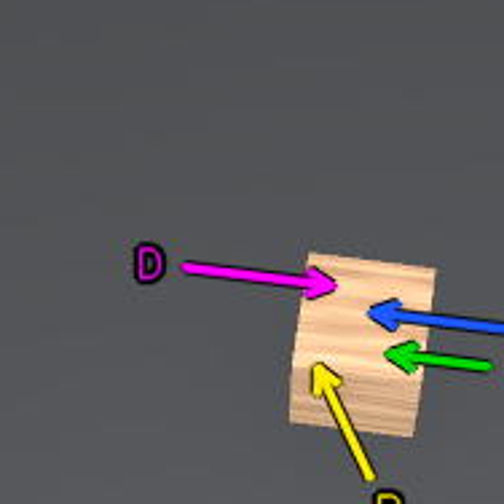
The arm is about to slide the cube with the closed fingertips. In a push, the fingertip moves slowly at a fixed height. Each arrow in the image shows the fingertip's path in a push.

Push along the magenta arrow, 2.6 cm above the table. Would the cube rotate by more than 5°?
Yes
